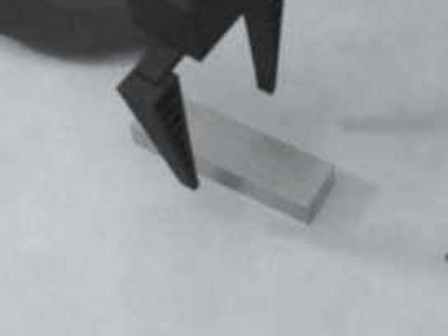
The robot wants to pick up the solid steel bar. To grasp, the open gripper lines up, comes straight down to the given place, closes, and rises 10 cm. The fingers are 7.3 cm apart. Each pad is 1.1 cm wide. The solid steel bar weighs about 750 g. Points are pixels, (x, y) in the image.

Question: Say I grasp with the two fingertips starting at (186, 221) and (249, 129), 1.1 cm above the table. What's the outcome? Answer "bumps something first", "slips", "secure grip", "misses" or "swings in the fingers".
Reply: secure grip
